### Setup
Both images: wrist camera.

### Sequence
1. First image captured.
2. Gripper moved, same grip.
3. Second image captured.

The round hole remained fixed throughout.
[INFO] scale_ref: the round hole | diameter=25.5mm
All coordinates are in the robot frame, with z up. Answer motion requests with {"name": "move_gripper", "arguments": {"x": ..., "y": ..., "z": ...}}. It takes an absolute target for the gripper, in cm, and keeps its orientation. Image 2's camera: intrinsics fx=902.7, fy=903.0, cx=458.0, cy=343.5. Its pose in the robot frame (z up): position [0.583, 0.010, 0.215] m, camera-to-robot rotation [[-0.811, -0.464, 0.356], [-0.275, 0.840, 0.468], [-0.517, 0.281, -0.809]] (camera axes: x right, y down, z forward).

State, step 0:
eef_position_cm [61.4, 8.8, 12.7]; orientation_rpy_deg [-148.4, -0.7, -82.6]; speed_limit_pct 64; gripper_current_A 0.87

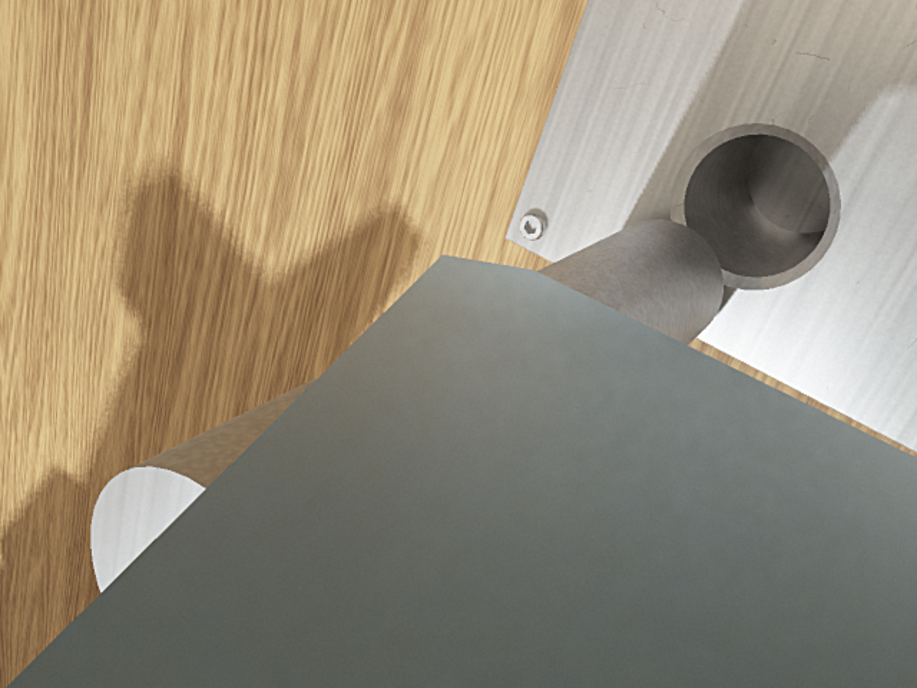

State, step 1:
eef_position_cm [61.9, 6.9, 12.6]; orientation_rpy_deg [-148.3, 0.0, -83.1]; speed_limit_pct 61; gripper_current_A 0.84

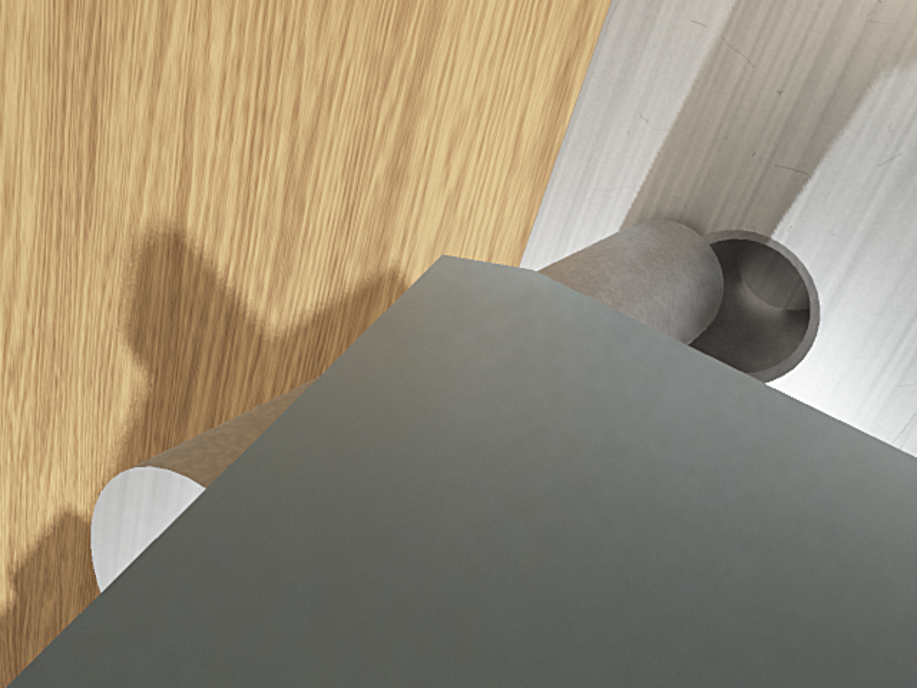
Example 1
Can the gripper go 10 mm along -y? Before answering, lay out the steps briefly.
Now at [61.9, 6.9, 12.6]
Move by [0.0, -1.0, 0.0]
x: 61.9 + 0.0 = 61.9
y: 6.9 - 1.0 = 5.9
z: 12.6 + 0.0 = 12.6
Answer: {"name": "move_gripper", "arguments": {"x": 61.9, "y": 5.9, "z": 12.6}}
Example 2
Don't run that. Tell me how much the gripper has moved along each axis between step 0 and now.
[0.5, -1.9, -0.1]
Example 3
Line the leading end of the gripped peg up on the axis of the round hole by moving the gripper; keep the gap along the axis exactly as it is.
{"name": "move_gripper", "arguments": {"x": 60.5, "y": 6.8, "z": 12.6}}
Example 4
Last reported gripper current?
0.84 A
